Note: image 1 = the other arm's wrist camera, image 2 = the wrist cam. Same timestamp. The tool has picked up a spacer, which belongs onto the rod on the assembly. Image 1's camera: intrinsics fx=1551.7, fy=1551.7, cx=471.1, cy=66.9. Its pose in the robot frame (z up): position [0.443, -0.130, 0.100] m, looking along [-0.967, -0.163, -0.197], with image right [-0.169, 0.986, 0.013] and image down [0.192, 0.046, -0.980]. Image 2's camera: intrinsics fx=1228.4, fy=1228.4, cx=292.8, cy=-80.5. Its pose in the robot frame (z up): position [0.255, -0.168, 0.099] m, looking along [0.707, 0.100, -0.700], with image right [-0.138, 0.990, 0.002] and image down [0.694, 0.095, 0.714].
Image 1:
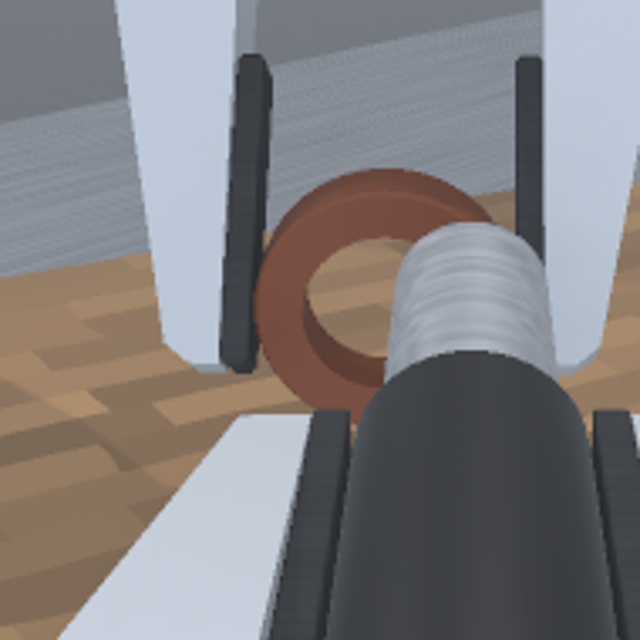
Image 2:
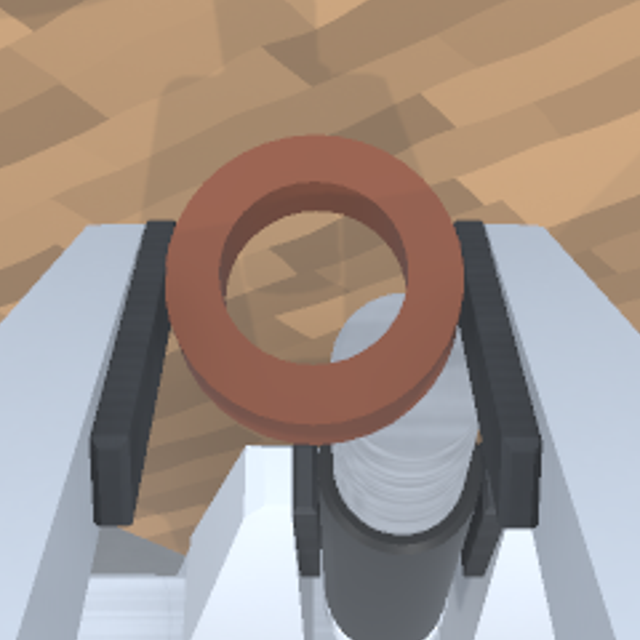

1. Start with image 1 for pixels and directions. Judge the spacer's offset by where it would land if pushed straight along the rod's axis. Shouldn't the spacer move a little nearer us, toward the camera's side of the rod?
Yes
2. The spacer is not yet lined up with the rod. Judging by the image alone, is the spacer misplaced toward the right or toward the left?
Toward the left
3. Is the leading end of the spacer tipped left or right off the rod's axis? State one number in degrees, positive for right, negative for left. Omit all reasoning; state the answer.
+1
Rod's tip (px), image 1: (471, 293)
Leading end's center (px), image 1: (385, 314)
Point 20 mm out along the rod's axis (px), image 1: (471, 194)
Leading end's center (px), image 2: (316, 296)
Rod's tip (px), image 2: (409, 369)
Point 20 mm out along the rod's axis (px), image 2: (423, 246)
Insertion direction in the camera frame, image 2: [0.03, 0.64, 0.77]
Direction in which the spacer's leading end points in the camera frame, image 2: [0.05, 0.61, 0.79]
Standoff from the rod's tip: 4.2 mm
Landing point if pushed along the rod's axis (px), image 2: (317, 318)
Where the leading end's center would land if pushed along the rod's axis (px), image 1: (382, 338)
